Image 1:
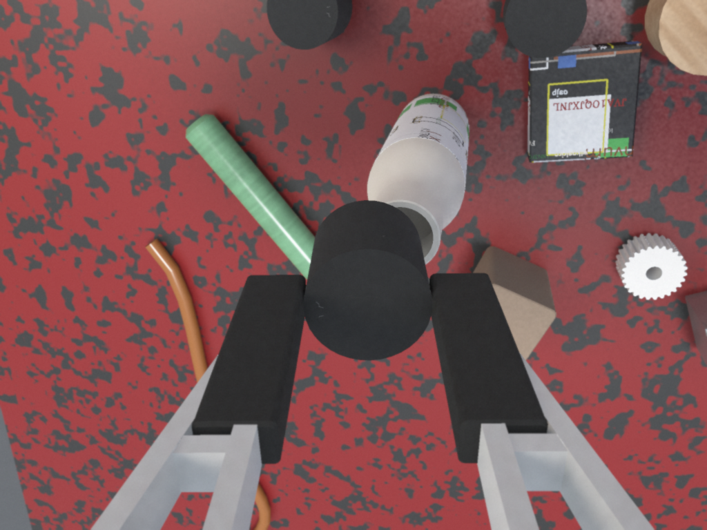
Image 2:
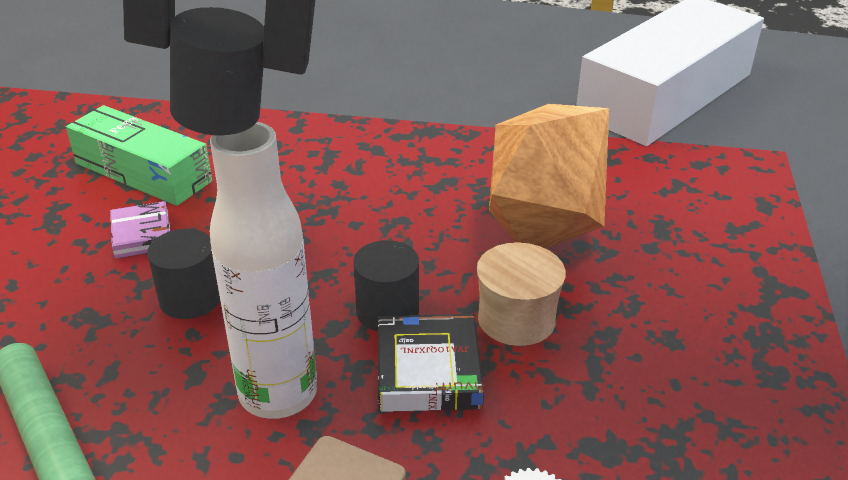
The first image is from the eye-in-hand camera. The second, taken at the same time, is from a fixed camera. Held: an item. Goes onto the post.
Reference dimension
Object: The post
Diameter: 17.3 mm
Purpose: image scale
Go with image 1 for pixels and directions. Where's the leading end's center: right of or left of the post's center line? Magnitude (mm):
6.0 mm left

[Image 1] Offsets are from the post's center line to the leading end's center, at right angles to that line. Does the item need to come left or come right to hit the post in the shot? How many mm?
Right, 6.0 mm

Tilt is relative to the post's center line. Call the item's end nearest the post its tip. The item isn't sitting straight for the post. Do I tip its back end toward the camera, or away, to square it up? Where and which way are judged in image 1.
Away

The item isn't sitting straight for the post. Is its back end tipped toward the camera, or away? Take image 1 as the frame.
Toward

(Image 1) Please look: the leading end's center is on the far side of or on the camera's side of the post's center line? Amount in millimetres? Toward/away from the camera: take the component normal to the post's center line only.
2.0 mm to the far side

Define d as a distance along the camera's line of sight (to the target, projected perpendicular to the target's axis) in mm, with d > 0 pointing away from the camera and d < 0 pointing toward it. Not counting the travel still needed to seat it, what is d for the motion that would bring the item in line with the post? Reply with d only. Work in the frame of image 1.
-2.0

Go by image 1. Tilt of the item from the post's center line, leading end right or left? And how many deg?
10 degrees left

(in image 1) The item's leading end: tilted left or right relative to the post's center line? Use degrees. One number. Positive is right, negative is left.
-10
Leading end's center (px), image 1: [367, 250]
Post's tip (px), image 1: [401, 237]
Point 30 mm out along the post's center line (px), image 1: [381, 305]
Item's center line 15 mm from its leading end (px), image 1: [367, 283]
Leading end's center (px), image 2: [215, 111]
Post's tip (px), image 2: [242, 136]
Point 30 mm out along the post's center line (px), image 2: [228, 31]
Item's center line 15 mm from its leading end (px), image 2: [217, 60]
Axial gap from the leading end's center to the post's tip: 7.5 mm
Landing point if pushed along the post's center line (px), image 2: [219, 136]
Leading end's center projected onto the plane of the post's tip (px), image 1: [372, 236]

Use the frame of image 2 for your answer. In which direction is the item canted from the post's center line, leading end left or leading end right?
Left

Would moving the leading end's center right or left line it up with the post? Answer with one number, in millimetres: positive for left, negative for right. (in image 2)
-6.1

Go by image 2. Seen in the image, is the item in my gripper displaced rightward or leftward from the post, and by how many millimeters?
Leftward, 6.1 mm

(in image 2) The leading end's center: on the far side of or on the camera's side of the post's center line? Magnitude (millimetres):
1.7 mm to the far side

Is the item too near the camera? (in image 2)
No
